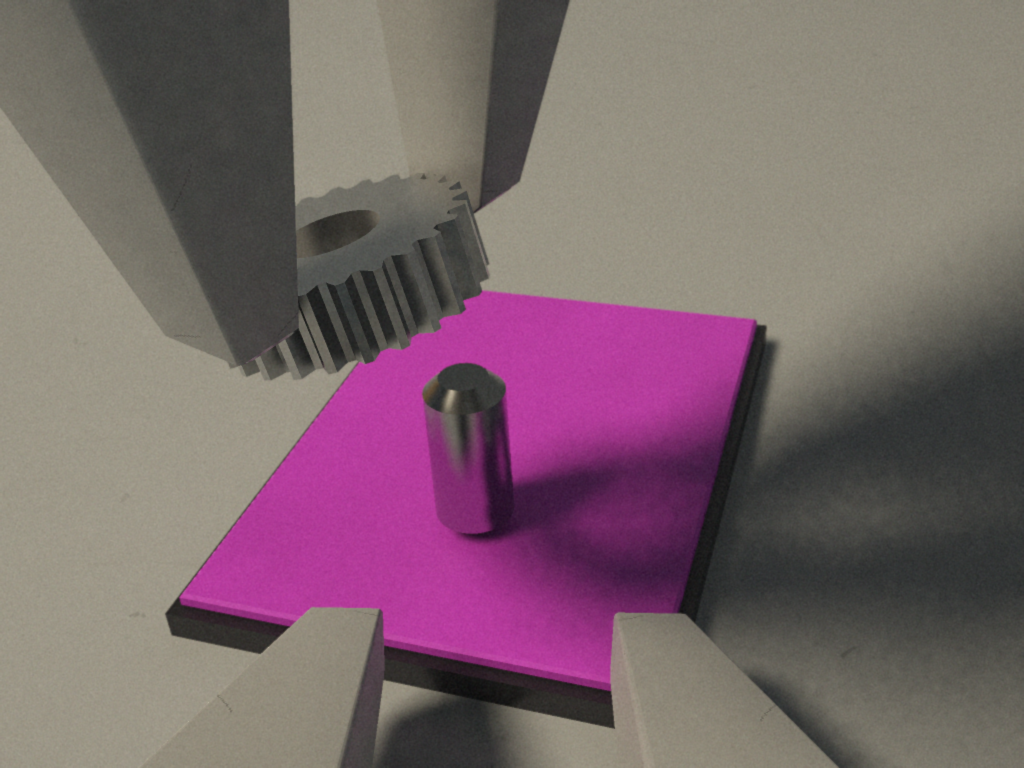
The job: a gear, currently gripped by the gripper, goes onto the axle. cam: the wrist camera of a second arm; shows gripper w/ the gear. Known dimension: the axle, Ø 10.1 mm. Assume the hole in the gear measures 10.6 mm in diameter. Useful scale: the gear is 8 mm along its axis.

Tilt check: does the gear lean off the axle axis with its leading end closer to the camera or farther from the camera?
Closer

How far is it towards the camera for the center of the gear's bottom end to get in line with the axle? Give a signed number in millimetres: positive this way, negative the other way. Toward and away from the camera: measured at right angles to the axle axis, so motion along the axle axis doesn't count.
-11.7

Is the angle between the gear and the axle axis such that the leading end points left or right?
Right

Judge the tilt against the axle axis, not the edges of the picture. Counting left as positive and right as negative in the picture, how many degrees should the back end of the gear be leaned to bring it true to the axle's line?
-12°
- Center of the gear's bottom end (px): (356, 305)
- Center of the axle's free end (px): (462, 376)
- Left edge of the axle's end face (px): (437, 379)
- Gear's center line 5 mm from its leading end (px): (339, 261)
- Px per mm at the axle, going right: 8.4
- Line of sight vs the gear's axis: 68 degrees
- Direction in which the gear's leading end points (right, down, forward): [0.27, 0.84, 0.47]
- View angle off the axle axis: 57 degrees
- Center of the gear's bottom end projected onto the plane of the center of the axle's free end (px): (376, 444)
